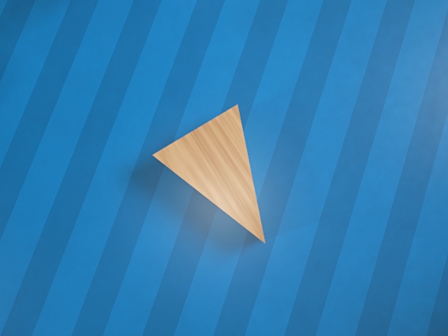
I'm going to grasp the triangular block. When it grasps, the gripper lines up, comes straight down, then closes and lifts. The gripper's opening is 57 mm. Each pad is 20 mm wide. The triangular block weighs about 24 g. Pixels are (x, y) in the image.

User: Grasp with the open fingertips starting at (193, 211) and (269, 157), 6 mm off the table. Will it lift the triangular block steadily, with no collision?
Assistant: Yes.
